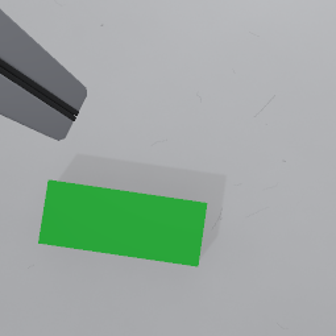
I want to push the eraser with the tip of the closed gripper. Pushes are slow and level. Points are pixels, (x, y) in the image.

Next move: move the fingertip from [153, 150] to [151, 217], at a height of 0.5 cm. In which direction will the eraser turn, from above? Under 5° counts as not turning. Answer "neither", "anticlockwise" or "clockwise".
clockwise
